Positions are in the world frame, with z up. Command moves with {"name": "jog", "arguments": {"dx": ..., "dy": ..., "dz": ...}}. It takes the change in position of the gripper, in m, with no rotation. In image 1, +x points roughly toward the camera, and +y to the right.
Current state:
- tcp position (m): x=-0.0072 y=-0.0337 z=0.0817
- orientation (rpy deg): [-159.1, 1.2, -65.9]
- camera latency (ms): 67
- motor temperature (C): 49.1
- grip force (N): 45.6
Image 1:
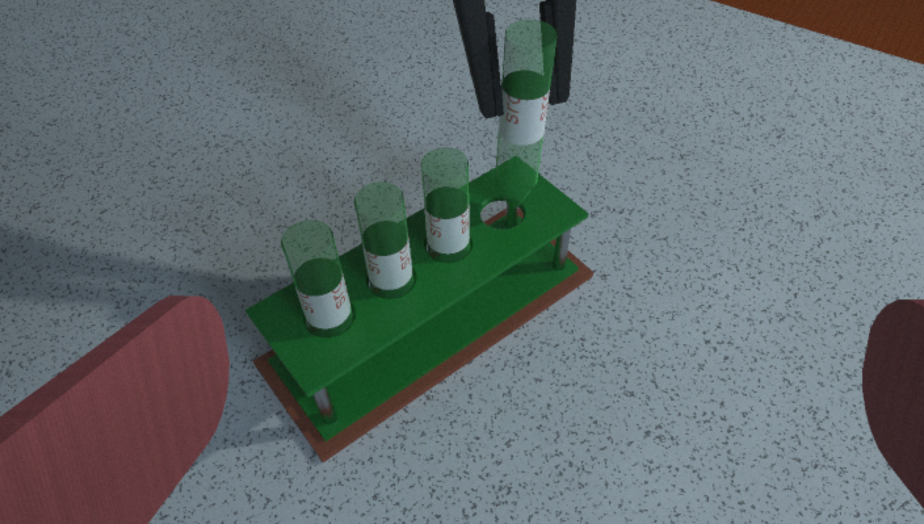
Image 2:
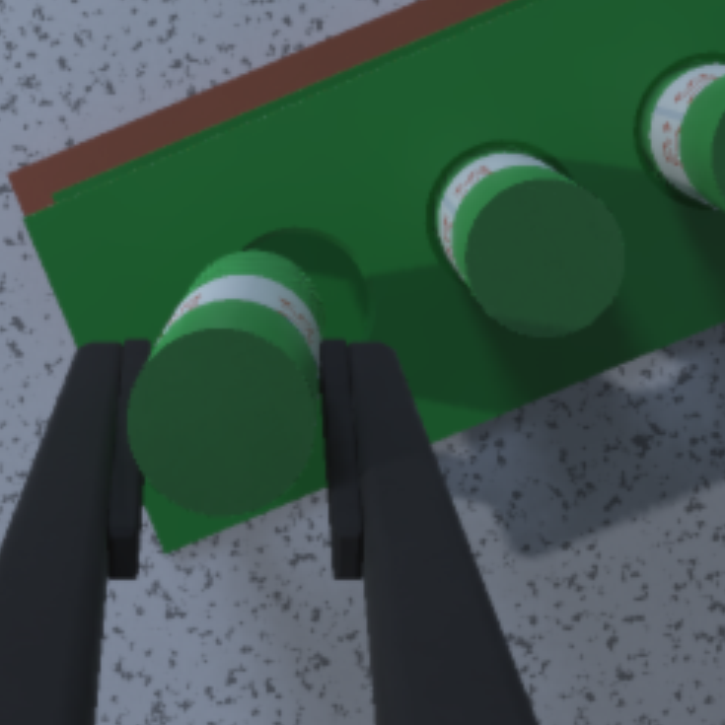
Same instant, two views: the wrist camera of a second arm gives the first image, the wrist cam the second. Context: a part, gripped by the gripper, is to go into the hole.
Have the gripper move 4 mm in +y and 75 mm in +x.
{"name": "jog", "arguments": {"dx": 0.0750, "dy": 0.0040, "dz": 0.0000}}
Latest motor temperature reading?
49.1 C
